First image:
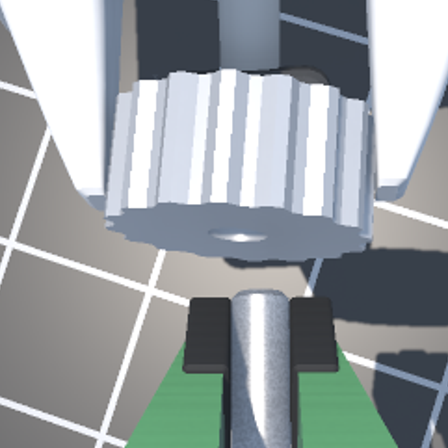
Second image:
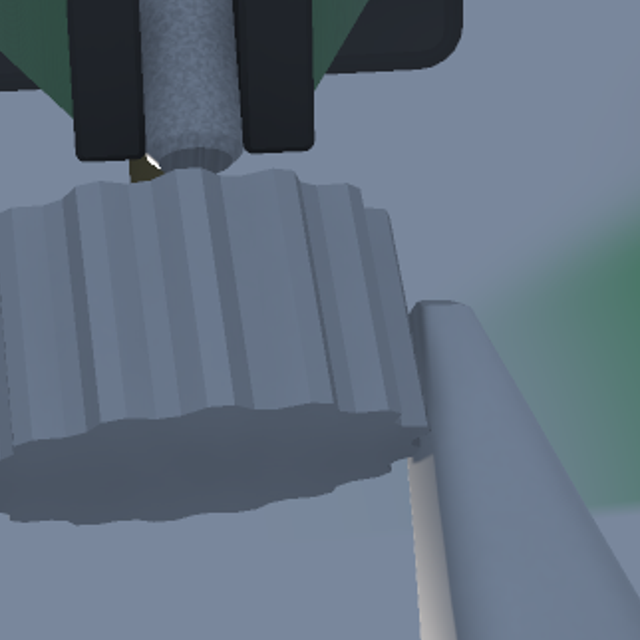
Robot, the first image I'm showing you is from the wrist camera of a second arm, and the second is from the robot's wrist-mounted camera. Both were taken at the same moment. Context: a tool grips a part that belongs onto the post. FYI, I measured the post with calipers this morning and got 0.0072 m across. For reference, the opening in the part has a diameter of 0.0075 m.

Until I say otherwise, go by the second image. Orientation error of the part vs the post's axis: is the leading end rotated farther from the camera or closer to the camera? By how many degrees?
0°

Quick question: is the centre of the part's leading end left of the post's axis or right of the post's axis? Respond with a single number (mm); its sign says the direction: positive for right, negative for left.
-3

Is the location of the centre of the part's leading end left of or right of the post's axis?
Left

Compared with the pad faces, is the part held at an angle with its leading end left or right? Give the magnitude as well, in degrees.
Left, 5°

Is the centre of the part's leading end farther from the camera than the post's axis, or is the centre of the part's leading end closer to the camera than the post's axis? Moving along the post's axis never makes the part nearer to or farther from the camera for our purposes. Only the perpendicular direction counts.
Farther

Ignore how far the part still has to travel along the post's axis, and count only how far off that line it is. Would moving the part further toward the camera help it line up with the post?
Yes
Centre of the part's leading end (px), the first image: (237, 234)
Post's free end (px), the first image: (260, 292)
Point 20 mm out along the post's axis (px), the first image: (260, 139)
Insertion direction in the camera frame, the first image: [0.00, 0.97, -0.26]
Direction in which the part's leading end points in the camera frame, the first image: [-0.07, 0.96, -0.27]
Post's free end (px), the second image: (195, 162)
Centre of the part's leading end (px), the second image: (161, 262)
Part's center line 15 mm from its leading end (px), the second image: (187, 461)
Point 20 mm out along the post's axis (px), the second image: (212, 426)
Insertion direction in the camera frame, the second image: [-0.03, -0.92, 0.38]
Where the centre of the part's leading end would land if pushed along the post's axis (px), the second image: (157, 175)
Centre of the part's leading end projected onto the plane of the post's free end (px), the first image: (237, 289)
